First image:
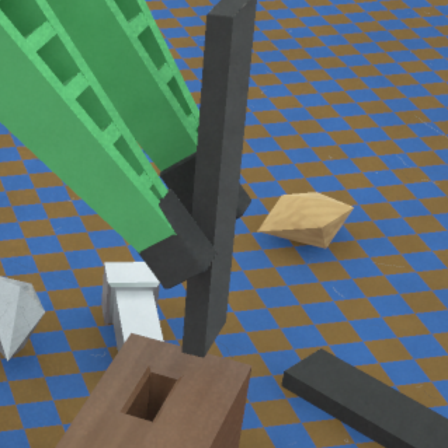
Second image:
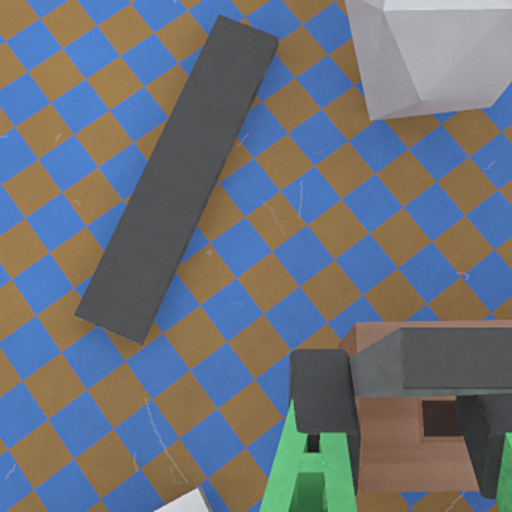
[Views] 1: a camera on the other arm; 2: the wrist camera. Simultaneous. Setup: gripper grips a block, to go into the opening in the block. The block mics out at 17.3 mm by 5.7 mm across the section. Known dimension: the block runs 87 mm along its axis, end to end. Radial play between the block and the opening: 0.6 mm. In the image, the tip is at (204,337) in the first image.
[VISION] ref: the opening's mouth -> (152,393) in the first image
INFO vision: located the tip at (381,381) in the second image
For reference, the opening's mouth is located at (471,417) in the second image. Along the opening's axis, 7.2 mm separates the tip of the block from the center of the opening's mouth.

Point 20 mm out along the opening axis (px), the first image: (159,327)
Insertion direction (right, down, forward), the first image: [0.02, 0.81, 0.59]
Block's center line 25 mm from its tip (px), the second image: (400,377)
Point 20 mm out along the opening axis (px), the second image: (498,413)
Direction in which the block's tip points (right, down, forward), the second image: [0.01, 0.25, 0.97]
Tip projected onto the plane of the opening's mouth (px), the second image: (377,383)
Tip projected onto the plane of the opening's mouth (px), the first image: (201,360)

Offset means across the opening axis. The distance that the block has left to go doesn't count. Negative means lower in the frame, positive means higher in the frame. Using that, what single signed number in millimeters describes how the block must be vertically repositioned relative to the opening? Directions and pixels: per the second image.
-6.3 mm

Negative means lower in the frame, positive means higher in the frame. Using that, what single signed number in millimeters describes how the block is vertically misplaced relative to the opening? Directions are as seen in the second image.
+6.3 mm

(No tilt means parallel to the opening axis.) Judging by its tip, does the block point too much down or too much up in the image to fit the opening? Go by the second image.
up

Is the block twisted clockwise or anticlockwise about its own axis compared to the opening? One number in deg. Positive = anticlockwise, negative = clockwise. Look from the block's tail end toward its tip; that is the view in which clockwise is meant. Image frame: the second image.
-1

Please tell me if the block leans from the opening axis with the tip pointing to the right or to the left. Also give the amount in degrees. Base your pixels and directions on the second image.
Right, 1 deg

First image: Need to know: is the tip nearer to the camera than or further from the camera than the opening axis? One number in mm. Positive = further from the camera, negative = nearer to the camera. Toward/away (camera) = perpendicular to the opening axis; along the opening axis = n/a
15.8

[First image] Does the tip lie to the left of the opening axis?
No

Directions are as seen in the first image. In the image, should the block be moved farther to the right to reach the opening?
No
